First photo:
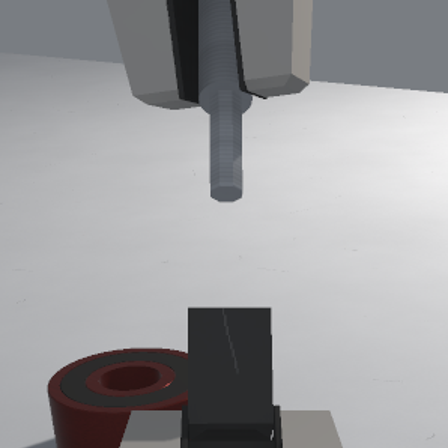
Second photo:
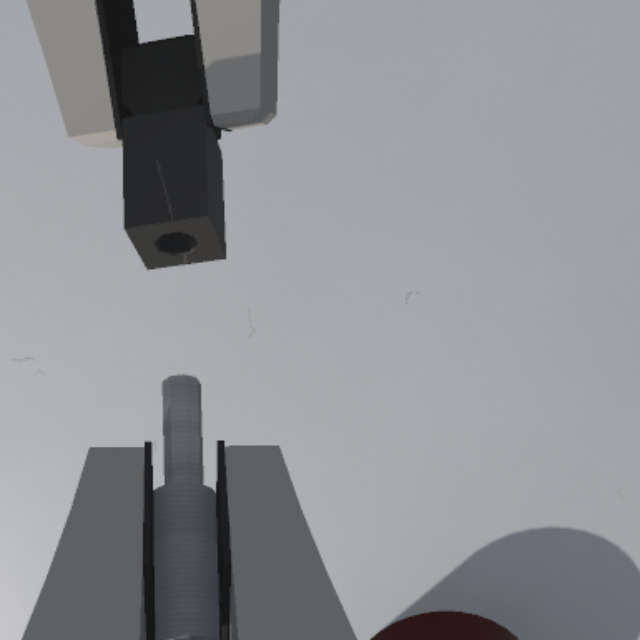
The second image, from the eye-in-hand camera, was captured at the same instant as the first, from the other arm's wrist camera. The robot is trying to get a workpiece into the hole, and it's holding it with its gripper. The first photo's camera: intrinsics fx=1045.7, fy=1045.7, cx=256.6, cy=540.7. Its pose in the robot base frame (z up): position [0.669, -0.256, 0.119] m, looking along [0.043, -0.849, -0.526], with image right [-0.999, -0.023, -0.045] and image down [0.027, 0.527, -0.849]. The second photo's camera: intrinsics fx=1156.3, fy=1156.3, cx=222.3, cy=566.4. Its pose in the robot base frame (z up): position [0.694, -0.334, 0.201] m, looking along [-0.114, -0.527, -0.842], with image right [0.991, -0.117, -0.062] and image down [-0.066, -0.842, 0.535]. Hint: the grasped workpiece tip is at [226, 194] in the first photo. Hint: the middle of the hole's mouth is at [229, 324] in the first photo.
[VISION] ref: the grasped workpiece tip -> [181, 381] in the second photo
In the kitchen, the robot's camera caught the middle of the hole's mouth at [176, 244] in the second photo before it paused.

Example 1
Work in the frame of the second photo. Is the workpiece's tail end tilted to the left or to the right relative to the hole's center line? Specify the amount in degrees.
0°

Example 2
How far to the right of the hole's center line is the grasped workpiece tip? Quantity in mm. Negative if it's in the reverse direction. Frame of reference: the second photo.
+0.1

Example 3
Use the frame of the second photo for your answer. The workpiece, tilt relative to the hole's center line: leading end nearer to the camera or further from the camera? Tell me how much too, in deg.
0°
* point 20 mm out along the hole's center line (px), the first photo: [227, 164]
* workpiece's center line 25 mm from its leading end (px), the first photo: [224, 6]
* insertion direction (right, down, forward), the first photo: [0.02, 0.98, -0.20]
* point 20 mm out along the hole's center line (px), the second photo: [181, 416]
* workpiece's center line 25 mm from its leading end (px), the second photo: [187, 615]
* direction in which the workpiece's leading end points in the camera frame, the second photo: [-0.03, -0.97, 0.25]
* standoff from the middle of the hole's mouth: 16.1 mm
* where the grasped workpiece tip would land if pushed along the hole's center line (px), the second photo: [177, 243]
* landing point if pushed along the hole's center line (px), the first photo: [227, 323]
